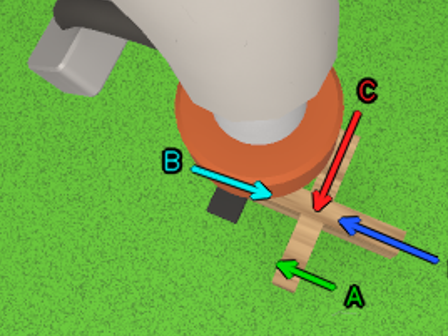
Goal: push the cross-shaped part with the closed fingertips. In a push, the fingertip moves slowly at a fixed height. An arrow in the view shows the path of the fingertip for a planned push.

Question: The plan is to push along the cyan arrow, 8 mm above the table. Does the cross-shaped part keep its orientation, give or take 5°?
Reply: Yes.
